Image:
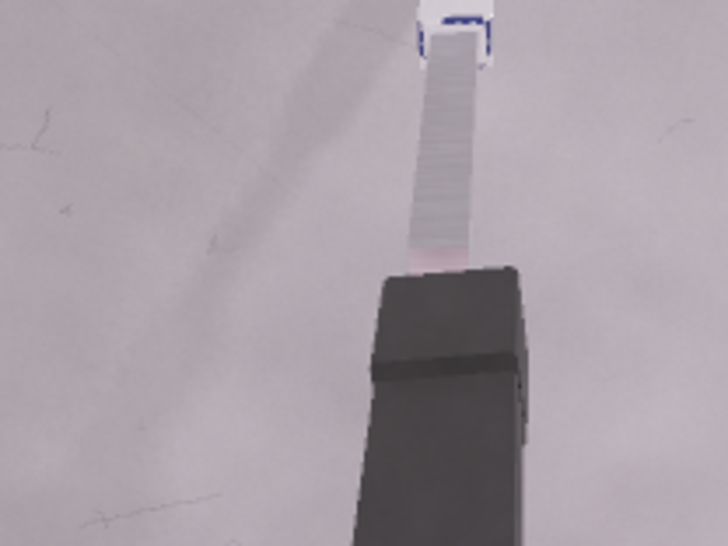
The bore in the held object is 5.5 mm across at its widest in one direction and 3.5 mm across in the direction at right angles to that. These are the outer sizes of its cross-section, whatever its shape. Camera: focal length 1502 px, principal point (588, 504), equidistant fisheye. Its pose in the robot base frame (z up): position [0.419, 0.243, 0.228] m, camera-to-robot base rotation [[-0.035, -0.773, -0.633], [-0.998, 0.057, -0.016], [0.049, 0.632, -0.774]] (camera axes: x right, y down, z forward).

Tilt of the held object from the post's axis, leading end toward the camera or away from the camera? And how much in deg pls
toward, 1°
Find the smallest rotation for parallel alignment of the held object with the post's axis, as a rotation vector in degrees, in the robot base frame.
[1, 1, 0]
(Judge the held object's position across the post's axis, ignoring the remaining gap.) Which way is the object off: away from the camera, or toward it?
toward
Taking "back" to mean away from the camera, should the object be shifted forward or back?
back
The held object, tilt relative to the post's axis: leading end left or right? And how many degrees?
right, 1°
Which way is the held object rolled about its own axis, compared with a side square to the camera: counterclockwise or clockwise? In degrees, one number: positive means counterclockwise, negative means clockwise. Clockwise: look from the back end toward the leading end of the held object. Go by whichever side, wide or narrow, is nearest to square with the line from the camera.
11
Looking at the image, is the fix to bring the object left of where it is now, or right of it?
The fix is to bring it left.
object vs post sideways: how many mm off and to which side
1.6 mm, right
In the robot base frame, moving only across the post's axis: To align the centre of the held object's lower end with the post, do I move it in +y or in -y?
+y
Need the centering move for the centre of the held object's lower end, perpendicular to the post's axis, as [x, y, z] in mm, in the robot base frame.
[-0.6, 1.7, 0.0]
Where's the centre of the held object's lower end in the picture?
(456, 315)
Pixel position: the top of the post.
(438, 263)
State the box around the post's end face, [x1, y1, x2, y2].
[407, 246, 470, 280]
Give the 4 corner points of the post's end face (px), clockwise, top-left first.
(407, 248), (468, 246), (470, 278), (409, 280)
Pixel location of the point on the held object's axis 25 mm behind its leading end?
(441, 527)
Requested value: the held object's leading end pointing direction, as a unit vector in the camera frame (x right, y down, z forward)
[-0.03, -0.64, 0.76]
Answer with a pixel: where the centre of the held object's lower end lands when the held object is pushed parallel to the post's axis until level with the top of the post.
(459, 256)
